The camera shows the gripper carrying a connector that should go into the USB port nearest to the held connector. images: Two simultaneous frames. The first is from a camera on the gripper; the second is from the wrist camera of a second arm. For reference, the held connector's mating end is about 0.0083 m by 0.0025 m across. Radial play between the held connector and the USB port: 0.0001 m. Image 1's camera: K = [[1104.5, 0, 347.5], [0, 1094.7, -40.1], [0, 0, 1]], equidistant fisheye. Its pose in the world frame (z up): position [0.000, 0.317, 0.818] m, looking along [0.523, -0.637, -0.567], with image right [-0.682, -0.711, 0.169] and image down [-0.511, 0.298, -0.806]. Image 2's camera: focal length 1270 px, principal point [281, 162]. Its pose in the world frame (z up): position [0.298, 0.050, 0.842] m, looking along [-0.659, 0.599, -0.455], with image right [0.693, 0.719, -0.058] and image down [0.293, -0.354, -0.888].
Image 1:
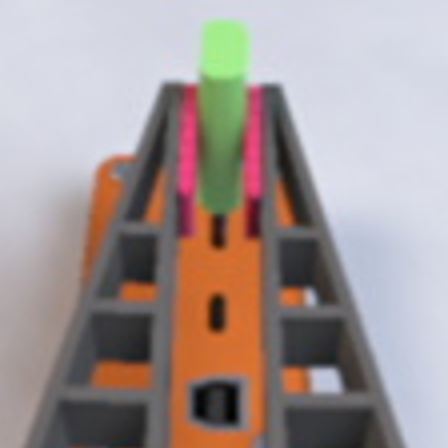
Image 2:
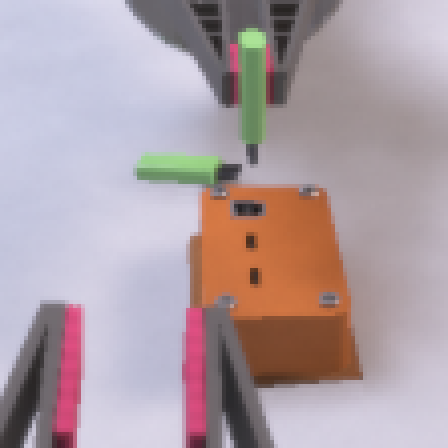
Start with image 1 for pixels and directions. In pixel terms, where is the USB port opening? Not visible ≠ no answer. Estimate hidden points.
[217, 312]

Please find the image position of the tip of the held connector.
[218, 216]

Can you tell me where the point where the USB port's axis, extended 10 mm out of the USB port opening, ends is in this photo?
[217, 276]

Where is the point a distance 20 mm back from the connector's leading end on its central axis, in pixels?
[221, 121]

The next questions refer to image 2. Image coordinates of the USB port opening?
[251, 241]

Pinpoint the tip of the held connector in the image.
[252, 159]

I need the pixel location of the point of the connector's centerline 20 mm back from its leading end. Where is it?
[252, 88]

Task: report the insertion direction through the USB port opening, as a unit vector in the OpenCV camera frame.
[-0.02, 0.89, 0.45]

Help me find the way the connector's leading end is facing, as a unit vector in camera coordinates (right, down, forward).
[-0.02, 0.89, 0.45]

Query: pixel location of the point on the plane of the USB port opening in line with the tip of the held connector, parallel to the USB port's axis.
[251, 241]

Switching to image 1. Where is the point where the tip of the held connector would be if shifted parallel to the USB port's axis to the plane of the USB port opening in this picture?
[217, 312]

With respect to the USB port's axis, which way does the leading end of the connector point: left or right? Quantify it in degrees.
0 degrees
